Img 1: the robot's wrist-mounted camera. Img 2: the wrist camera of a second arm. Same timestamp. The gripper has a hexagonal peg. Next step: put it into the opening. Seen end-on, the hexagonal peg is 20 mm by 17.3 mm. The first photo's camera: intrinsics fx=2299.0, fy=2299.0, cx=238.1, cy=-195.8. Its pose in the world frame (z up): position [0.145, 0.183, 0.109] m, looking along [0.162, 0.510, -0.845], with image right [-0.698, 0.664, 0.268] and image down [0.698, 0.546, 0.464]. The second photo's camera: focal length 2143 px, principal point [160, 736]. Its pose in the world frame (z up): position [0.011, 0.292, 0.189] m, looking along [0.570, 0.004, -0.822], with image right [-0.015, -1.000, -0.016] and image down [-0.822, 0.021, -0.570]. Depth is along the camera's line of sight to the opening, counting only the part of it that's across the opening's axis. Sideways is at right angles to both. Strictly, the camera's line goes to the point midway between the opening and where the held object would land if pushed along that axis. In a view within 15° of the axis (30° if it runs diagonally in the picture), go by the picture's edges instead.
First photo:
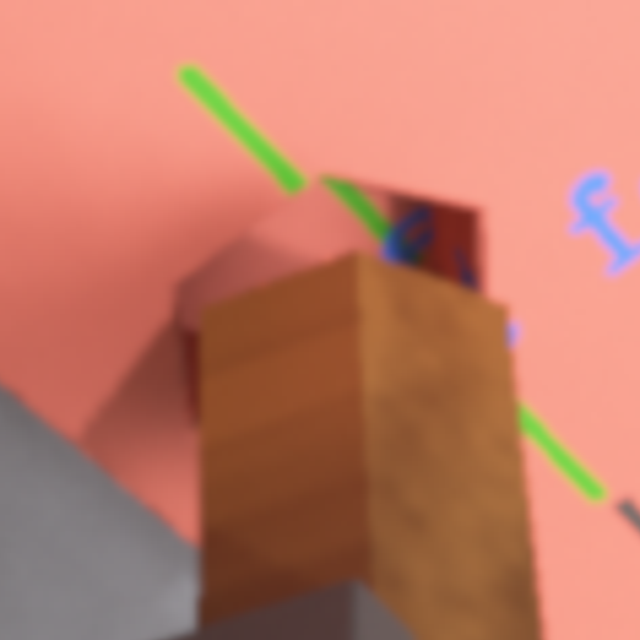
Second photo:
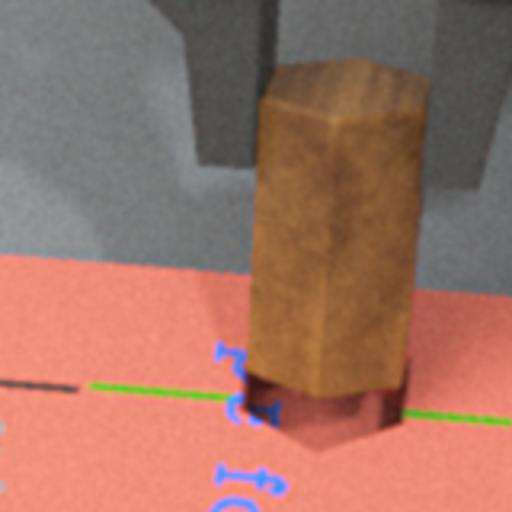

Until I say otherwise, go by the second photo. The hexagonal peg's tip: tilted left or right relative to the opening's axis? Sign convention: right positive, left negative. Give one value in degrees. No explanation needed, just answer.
0
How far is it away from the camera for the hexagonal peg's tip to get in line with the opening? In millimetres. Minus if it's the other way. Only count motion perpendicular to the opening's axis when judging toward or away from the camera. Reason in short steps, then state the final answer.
The second photo: tip at [327, 361], opening at [326, 381]
The first photo: tip at [352, 354], opening at [335, 318]
Let g be the gap along the axis, d the offset away from the second photo's camera, and s the offset to the right in the second photo
s ≈ 0.0 mm
In the second photo it looks 2.2 mm out along the axis: 0.7 g + 0.72 d = 2.2
In the first photo it looks 0.0 mm across the axis (right is positive): -0.95 d - 0.3 s = 0.0
Solving: g = 3.1 mm, d = 0.0 mm
So: 0.0
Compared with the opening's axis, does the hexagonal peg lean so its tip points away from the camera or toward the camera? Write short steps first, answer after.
If it were straight, the hexagonal peg would be seen about 45° from end-on
It's seen about 64° from end-on
Its tail end leans 64 - 45 = 19° away from the camera, so its tip points toward the camera
So: Toward
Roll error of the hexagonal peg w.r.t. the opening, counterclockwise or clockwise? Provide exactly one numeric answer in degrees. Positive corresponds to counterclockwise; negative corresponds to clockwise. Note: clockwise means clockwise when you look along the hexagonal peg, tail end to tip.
-3
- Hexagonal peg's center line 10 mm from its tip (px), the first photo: [359, 504]
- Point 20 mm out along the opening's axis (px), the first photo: [453, 570]
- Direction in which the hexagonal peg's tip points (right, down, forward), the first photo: [0.00, -0.64, 0.77]
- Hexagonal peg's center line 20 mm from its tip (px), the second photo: [340, 193]
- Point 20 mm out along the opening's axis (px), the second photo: [335, 249]
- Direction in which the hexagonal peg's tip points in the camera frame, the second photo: [-0.02, 0.80, 0.59]
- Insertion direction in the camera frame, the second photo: [0.02, 0.57, 0.82]
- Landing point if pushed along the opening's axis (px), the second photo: [326, 381]
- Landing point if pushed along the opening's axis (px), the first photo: [336, 318]
